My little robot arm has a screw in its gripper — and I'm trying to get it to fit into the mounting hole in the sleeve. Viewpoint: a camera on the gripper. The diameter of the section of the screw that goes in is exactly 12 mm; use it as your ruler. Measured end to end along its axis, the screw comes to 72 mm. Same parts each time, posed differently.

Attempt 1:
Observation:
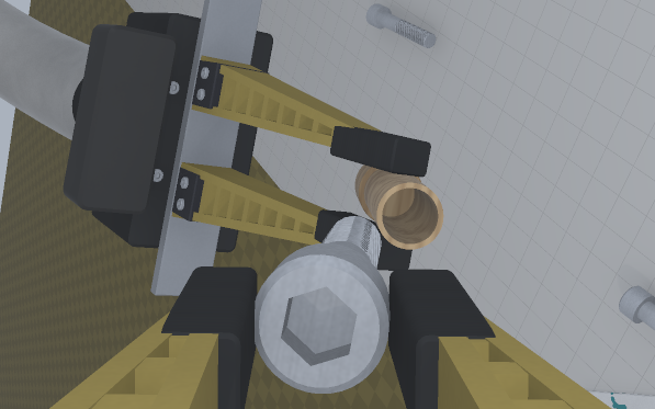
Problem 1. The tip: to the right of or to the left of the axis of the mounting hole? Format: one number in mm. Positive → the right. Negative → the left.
-14

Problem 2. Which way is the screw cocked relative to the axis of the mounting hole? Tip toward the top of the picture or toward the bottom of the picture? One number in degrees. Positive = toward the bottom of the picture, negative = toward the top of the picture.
+1

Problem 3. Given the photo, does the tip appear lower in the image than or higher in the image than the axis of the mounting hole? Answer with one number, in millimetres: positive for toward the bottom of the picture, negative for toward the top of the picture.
+4
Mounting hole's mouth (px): (410, 216)
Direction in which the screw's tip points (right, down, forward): [0.13, 0.04, 0.99]

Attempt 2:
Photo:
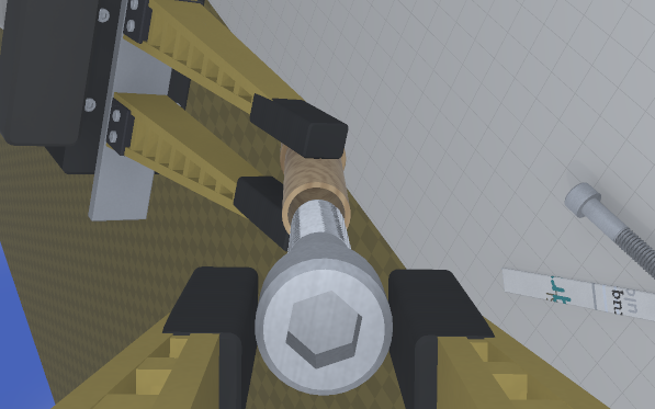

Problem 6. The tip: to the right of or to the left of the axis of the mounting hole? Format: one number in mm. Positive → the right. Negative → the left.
0

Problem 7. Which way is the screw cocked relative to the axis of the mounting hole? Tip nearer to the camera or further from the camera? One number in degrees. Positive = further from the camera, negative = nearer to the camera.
+10

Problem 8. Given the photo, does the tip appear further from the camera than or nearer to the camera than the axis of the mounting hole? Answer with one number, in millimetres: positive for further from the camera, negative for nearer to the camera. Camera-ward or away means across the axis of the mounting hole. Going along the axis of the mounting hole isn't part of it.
0
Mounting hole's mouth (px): (316, 214)
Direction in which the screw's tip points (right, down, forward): [0.01, -0.02, 1.00]

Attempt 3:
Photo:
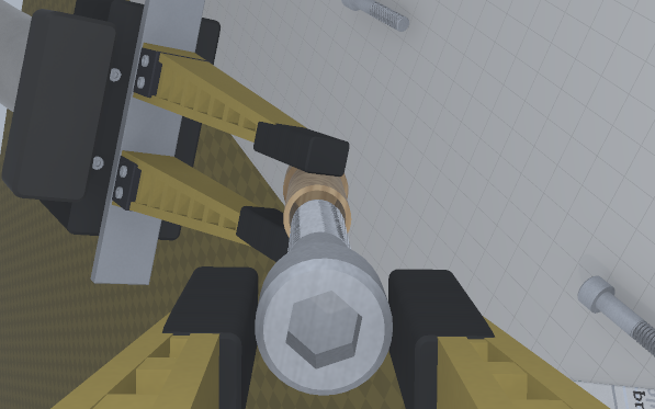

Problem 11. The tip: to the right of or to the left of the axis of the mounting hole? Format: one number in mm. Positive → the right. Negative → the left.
0

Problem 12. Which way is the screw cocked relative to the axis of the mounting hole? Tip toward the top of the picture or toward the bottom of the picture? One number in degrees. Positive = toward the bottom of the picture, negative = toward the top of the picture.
0

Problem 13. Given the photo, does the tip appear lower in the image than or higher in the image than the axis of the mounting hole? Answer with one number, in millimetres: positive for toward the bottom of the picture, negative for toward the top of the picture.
0
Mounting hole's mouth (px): (317, 218)
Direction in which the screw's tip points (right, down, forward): [0.01, -0.02, 1.00]

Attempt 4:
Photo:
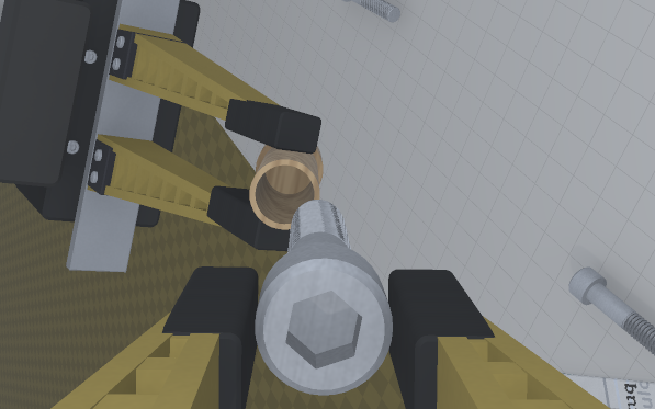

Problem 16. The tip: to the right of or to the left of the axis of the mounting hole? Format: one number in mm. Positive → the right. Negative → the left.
+7

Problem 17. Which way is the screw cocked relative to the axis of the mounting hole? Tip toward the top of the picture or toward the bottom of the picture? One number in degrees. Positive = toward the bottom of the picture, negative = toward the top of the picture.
0

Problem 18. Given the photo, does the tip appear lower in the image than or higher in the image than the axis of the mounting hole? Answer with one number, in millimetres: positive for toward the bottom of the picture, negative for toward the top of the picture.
+7
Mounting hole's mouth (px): (284, 194)
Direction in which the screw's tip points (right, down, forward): [0.01, -0.02, 1.00]

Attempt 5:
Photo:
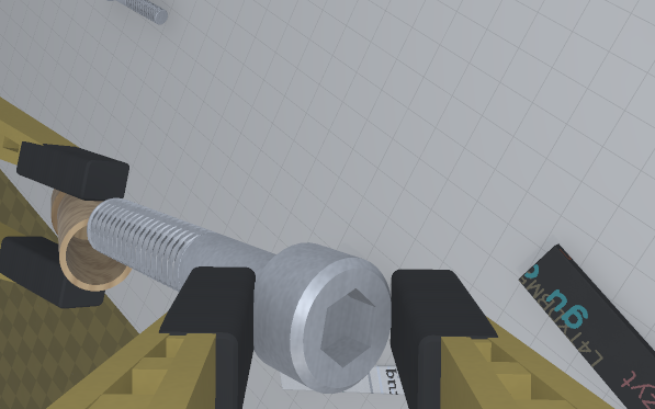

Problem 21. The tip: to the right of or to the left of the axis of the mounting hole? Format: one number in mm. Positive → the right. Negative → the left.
+3

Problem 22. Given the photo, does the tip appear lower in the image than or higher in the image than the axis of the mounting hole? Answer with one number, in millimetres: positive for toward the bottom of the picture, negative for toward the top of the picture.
-7
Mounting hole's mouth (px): (98, 253)
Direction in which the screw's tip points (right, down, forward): [-0.63, -0.06, 0.78]

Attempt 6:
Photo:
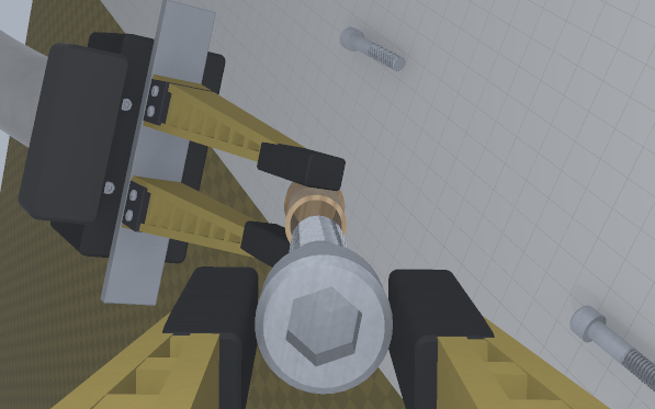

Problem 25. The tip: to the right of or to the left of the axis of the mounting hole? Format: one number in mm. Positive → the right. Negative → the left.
0

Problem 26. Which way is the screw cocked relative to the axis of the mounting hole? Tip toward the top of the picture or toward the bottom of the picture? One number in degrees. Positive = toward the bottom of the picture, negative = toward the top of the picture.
0

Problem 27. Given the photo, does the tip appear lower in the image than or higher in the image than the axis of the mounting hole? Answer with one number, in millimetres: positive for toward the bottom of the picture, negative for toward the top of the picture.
0
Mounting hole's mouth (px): (315, 226)
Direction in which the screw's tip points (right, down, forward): [0.01, 0.04, 1.00]

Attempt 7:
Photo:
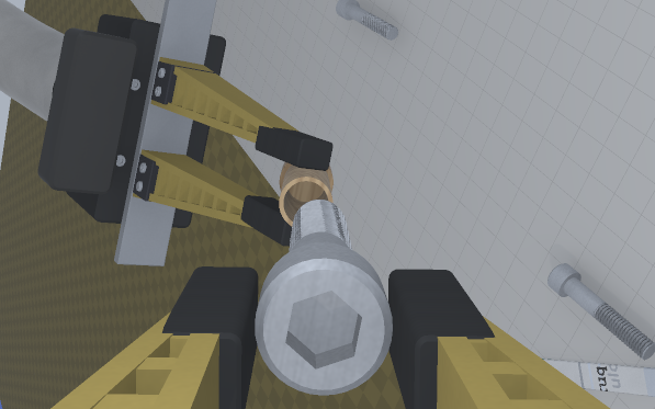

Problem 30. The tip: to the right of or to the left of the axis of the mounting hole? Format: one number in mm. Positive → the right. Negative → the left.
+3

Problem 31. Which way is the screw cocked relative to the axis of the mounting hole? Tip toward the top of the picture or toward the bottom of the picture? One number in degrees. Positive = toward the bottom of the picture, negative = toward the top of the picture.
0

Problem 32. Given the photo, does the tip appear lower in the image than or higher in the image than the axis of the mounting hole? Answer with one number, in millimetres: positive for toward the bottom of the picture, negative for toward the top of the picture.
-5
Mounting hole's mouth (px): (306, 203)
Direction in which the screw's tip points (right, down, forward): [0.01, -0.02, 1.00]

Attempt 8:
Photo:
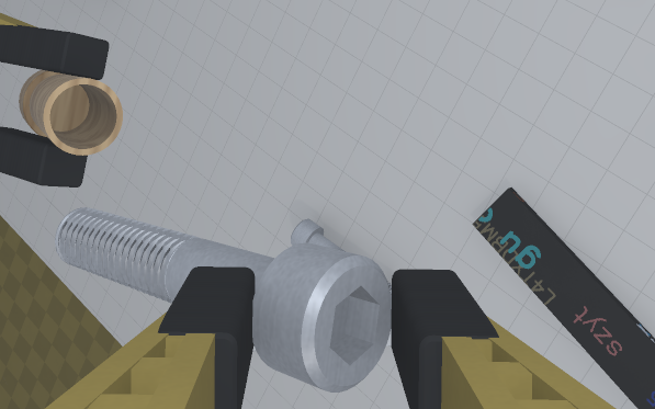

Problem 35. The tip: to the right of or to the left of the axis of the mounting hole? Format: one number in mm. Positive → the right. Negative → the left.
-1

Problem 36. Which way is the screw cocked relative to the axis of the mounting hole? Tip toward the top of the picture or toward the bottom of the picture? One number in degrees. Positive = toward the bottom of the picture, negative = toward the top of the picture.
-1

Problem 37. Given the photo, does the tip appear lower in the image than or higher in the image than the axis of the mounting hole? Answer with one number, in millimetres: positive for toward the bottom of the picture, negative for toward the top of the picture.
+23
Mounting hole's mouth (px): (83, 116)
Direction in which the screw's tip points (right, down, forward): [-0.71, -0.04, 0.70]
